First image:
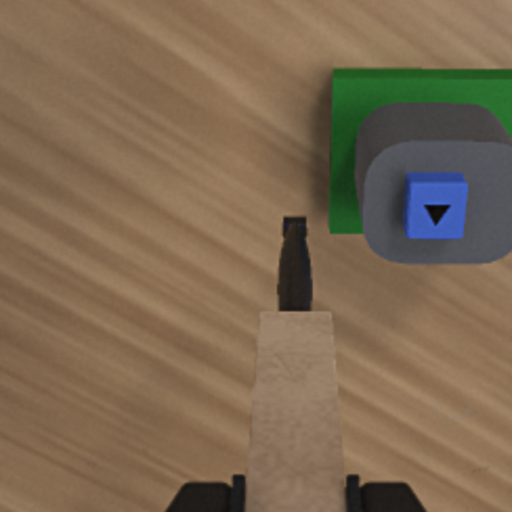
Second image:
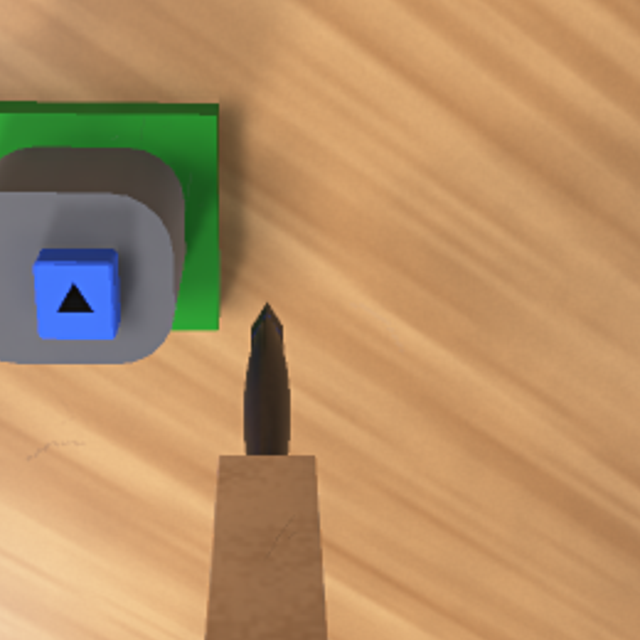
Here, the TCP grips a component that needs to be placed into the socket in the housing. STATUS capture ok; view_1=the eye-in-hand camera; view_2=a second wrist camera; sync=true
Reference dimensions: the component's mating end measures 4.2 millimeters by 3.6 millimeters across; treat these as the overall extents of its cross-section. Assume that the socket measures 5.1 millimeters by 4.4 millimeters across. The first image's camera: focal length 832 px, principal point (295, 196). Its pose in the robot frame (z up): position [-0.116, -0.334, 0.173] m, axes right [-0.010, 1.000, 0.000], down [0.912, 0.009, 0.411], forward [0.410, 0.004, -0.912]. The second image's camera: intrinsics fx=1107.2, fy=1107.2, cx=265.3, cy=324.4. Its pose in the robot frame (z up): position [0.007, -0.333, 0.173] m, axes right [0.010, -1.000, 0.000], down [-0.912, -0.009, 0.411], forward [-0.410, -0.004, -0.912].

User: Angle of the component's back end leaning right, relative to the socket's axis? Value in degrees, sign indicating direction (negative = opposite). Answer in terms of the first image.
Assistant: +1

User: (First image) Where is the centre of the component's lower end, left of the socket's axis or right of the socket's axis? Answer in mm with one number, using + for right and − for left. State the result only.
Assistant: -25

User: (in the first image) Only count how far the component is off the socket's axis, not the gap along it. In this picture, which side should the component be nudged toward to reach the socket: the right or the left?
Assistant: It should be nudged toward the right.

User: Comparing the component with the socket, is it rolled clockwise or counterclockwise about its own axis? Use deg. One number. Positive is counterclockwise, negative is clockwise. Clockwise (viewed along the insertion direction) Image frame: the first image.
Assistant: +1

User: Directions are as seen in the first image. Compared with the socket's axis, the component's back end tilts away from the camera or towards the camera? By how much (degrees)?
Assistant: Towards, 2 degrees

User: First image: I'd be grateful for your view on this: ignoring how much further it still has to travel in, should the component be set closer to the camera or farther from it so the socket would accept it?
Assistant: farther

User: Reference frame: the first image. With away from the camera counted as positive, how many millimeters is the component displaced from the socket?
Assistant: -5 mm
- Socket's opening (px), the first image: (436, 212)
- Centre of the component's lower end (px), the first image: (294, 222)
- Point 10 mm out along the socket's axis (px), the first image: (445, 236)
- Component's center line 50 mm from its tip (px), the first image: (295, 387)
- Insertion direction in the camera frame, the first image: [0.00, -0.41, 0.91]
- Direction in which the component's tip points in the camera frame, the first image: [0.00, -0.37, 0.93]
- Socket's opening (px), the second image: (74, 302)
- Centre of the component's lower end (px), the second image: (267, 317)
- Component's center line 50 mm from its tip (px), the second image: (266, 560)
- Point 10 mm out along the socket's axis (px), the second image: (62, 333)
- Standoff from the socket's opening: 5 mm
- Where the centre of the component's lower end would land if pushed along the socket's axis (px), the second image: (267, 303)
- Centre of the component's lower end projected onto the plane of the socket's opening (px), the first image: (294, 211)

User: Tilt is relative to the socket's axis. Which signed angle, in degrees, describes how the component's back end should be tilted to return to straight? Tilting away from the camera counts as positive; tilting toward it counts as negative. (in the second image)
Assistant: -2°

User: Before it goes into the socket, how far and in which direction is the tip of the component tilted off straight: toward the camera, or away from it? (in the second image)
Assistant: 2° toward the camera
